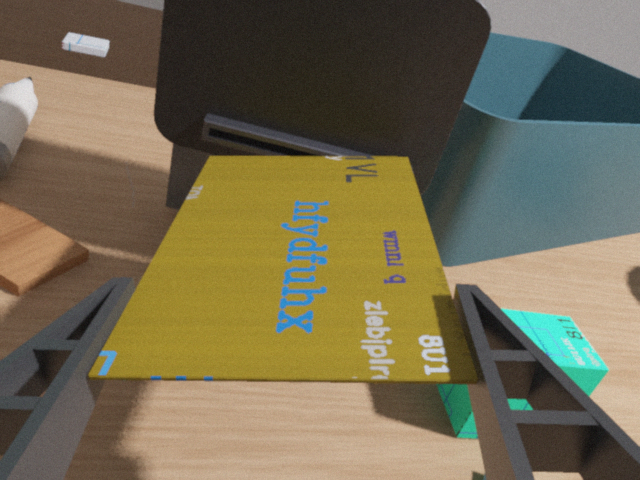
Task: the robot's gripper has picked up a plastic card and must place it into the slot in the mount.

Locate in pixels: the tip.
(308, 157)
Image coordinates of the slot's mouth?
(308, 157)
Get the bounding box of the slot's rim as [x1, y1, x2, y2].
[207, 127, 405, 185]
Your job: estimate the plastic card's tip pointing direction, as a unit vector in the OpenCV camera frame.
[0.02, -0.50, 0.87]
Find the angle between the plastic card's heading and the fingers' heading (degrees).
4.3
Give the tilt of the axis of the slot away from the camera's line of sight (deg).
23.3
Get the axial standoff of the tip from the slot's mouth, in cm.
0.17
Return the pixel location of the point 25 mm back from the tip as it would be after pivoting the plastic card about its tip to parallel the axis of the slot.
(302, 200)
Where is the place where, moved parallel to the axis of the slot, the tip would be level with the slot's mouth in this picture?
(308, 155)
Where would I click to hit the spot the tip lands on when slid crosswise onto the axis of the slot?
(308, 159)
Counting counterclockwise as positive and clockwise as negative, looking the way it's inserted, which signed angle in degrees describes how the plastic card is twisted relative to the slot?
14.7°
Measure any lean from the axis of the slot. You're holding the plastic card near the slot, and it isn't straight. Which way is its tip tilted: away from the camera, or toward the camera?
away
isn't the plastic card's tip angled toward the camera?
no
